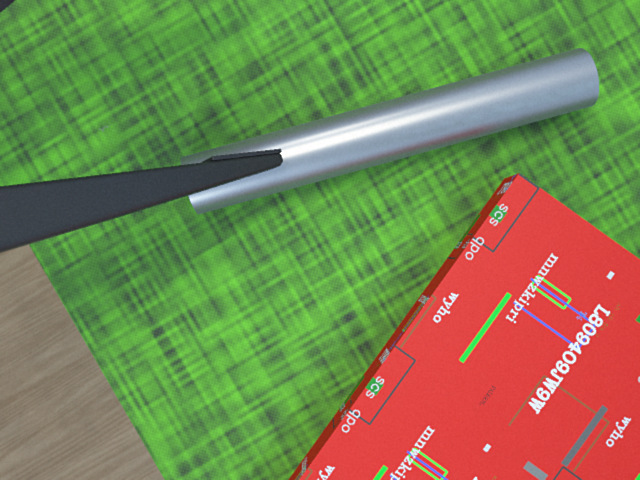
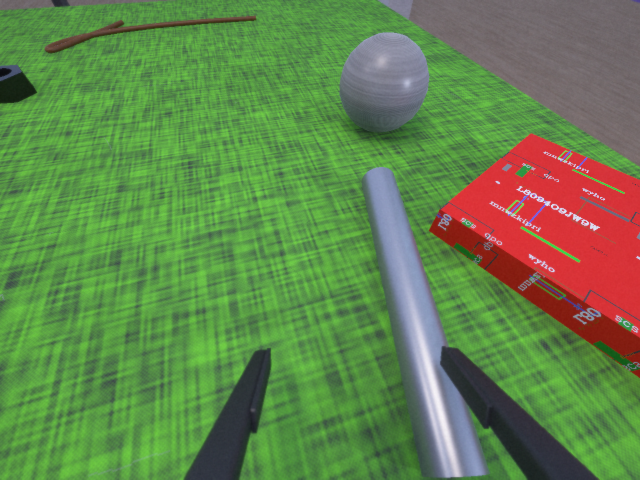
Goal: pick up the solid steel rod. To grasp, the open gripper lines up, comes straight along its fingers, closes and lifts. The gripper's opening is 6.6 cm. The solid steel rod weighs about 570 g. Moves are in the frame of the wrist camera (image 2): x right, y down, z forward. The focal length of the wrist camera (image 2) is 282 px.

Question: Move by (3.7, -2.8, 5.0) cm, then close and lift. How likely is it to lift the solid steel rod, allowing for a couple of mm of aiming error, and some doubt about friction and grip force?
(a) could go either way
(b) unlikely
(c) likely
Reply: c

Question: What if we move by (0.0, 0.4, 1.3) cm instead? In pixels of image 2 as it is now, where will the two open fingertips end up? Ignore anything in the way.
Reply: (276, 352) and (427, 351)

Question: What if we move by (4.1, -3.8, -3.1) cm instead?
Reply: (400, 265) and (634, 264)
